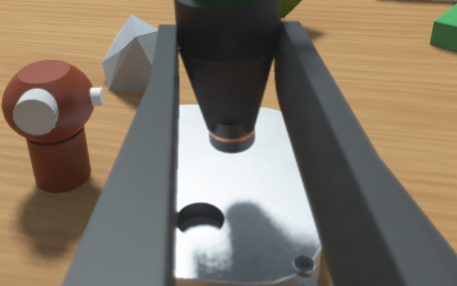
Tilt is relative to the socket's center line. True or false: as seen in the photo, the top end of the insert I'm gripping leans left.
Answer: True

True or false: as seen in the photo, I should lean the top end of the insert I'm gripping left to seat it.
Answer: False

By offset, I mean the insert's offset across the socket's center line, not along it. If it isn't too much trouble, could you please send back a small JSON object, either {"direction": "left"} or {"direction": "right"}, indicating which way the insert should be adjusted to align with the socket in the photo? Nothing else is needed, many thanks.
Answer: {"direction": "left"}

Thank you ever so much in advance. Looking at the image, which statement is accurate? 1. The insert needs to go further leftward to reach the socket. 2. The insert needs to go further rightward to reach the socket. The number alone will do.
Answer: 1

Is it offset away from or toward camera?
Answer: Away

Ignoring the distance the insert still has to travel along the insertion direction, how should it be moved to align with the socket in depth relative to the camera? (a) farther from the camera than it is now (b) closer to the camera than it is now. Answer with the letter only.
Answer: b

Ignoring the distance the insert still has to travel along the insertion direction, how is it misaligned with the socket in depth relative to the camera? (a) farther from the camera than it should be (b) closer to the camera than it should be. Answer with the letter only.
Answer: a
